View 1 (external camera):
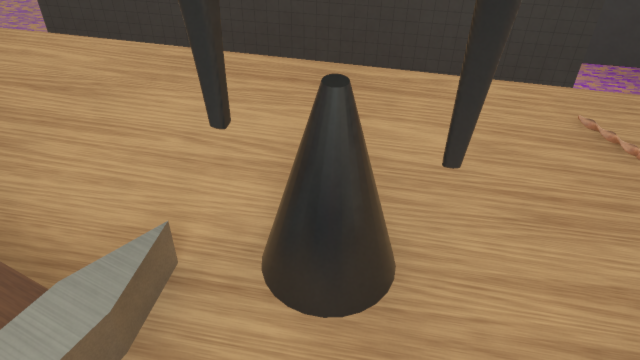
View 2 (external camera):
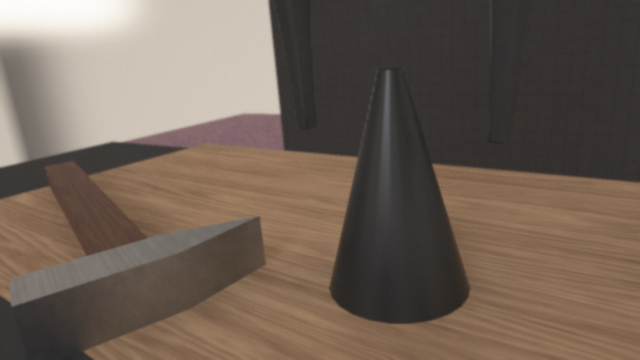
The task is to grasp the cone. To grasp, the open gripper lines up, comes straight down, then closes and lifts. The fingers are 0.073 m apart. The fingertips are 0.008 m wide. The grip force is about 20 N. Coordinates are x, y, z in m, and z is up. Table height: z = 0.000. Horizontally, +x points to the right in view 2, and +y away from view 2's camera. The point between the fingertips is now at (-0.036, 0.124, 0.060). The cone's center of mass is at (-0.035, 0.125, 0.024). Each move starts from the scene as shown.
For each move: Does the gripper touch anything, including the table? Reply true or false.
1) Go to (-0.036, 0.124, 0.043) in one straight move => false
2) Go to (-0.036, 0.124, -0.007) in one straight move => true
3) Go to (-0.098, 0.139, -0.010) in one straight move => true
